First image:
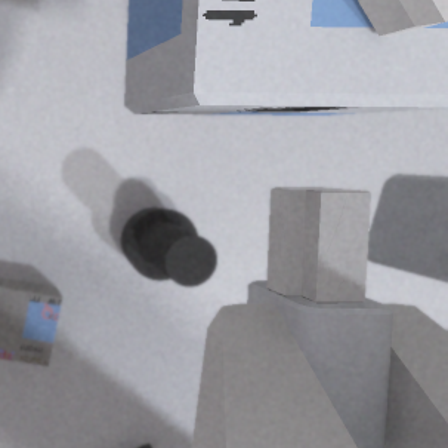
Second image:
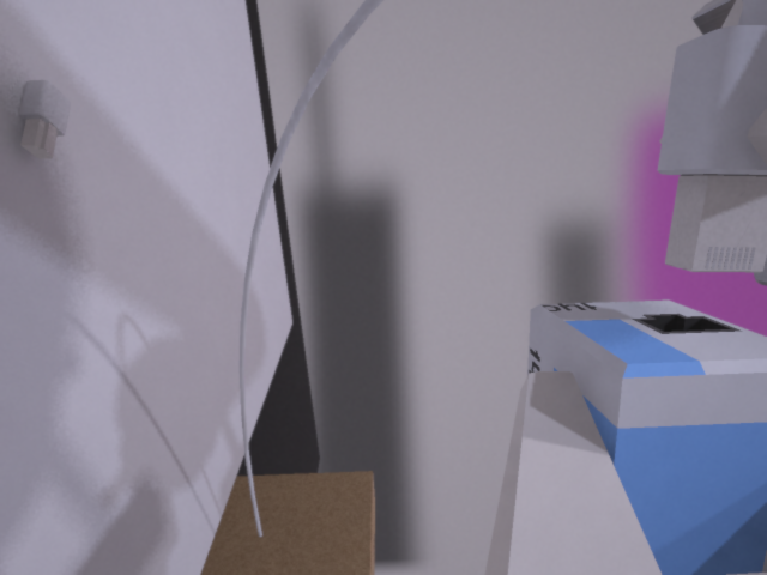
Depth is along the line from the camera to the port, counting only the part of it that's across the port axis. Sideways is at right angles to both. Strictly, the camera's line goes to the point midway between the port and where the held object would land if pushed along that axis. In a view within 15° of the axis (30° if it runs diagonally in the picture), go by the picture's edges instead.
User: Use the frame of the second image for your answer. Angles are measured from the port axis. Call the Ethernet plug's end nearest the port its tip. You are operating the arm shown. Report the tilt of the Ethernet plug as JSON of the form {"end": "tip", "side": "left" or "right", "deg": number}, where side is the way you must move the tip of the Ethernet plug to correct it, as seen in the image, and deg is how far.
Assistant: {"end": "tip", "side": "right", "deg": 2}

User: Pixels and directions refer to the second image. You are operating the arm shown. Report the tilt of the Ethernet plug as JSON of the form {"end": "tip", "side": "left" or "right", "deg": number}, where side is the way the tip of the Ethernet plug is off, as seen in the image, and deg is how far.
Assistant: {"end": "tip", "side": "left", "deg": 2}

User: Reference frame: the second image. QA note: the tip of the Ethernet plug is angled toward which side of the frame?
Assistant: Left

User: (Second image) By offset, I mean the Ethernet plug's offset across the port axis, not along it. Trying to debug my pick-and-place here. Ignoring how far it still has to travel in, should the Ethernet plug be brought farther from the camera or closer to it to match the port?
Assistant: Farther

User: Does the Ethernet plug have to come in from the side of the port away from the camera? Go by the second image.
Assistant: No

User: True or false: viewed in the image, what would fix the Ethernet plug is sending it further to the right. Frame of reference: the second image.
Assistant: False
